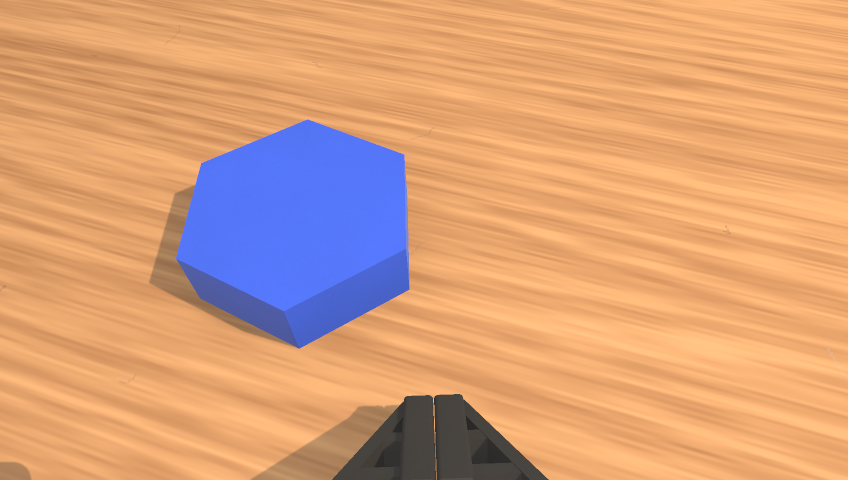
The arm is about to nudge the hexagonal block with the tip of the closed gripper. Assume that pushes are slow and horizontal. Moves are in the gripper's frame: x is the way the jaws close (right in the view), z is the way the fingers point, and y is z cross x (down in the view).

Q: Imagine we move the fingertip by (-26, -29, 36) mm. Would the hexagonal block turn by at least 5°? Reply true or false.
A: false
